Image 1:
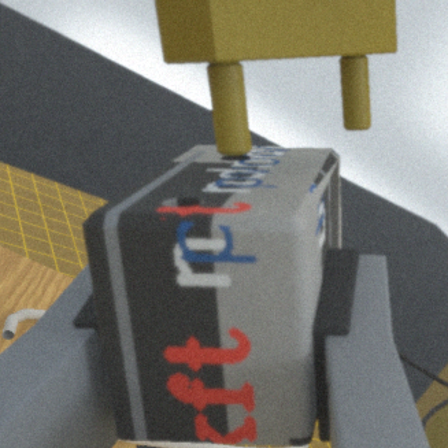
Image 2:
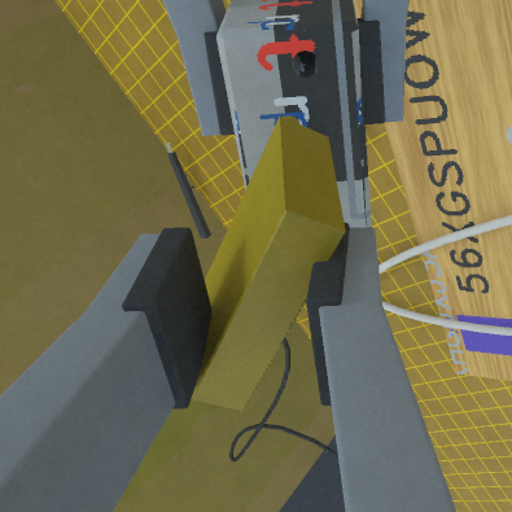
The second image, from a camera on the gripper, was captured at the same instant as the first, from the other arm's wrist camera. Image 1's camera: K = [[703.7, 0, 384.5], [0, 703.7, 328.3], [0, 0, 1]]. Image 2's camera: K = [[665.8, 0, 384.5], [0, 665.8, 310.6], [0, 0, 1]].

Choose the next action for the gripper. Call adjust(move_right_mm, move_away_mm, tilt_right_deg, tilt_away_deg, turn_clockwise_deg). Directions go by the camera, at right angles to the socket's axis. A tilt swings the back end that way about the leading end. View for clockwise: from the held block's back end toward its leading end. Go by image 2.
adjust(12.3, -12.8, -4, -2, -31)
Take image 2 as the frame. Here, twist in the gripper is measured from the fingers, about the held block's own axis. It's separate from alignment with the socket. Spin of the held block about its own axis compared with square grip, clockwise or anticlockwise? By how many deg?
31.4° clockwise
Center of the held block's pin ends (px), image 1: (302, 140)
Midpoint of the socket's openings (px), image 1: (212, 177)
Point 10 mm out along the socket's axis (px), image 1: (208, 118)
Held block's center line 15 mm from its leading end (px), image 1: (295, 54)
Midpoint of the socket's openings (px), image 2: (314, 136)
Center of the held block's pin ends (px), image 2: (260, 186)
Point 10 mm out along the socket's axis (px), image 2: (313, 153)
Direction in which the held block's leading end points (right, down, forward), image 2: [-0.15, -0.64, 0.76]
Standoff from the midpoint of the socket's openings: 5.0 mm
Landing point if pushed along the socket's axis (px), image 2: (261, 177)
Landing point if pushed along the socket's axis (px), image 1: (303, 167)
